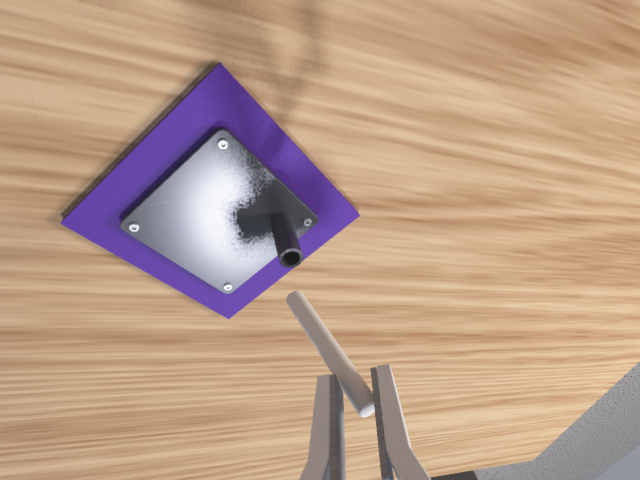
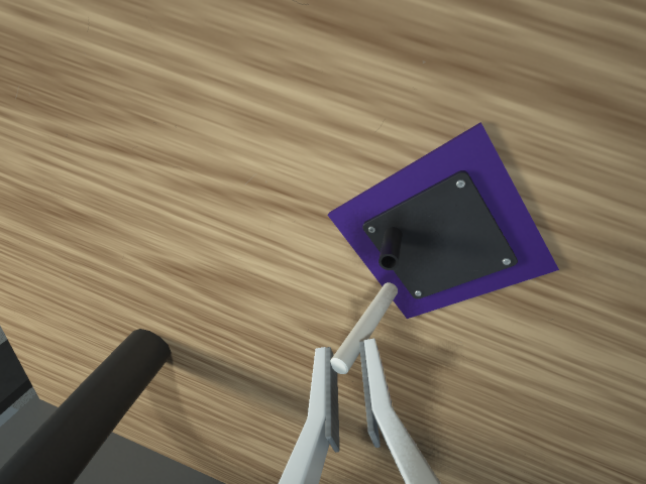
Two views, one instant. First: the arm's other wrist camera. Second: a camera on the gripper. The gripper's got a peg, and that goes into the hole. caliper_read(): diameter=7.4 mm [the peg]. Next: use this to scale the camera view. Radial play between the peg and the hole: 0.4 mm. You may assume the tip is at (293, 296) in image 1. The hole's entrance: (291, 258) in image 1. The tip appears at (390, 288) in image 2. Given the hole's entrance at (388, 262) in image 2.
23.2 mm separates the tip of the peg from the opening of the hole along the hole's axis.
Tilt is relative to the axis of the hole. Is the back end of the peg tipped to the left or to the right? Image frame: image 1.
right

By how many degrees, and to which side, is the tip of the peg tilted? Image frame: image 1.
15° to the left

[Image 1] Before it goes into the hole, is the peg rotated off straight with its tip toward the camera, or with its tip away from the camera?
It's rotated with its tip toward the camera.

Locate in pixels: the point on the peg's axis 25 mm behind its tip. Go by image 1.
(324, 342)

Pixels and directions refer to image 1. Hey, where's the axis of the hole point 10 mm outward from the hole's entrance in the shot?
(295, 272)

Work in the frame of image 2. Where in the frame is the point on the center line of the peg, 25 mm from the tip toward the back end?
(370, 319)

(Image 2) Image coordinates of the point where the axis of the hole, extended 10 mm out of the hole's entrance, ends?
(386, 273)

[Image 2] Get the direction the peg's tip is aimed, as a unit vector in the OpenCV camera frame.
[0.51, -0.42, 0.75]

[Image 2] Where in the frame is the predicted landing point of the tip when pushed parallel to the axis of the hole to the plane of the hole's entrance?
(394, 261)

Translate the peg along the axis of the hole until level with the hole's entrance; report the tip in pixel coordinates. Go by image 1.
(284, 261)
